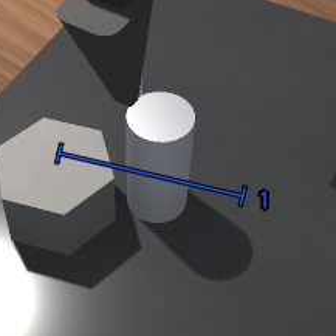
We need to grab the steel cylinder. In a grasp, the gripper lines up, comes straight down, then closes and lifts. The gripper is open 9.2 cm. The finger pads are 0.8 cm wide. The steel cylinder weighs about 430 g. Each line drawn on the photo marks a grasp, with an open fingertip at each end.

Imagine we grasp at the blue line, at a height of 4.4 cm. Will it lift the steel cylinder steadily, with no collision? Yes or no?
No
